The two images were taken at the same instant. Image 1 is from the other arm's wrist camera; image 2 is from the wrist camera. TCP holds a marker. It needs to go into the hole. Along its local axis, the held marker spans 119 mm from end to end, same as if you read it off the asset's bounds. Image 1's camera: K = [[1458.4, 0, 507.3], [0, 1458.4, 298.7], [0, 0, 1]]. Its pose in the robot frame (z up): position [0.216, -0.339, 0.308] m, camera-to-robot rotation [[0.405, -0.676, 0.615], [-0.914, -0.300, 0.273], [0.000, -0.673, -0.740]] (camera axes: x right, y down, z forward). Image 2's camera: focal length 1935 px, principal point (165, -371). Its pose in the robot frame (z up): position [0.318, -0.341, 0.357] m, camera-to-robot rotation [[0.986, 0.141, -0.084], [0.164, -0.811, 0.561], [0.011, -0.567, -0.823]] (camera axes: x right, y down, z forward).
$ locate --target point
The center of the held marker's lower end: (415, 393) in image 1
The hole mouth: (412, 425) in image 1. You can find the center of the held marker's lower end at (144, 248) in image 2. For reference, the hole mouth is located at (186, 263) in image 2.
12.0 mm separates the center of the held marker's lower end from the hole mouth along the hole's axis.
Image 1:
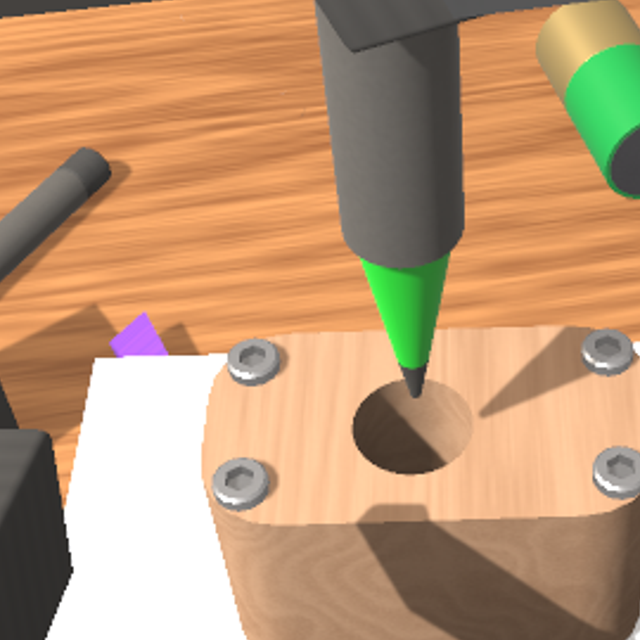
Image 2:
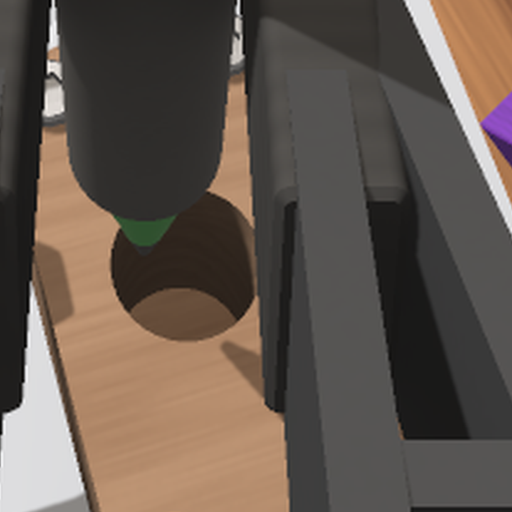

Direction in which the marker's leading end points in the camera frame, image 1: [0.00, 0.67, 0.74]
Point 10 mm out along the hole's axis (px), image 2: (188, 231)
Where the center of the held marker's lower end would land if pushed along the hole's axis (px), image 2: (144, 286)
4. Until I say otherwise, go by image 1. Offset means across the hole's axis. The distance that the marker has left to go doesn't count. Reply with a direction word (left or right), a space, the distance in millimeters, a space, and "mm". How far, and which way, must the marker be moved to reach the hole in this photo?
left 0.7 mm
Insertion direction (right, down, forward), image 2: [-0.01, 0.57, 0.82]
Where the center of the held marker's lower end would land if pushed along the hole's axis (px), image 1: (420, 455)
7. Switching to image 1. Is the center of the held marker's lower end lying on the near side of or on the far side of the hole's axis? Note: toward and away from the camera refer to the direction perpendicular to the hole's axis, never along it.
Near side
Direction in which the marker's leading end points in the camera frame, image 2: [-0.01, 0.57, 0.82]
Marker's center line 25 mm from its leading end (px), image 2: (144, 156)
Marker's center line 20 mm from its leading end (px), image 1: (407, 276)
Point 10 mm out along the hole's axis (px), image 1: (408, 374)
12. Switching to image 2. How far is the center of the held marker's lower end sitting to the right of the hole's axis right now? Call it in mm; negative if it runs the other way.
-4.1
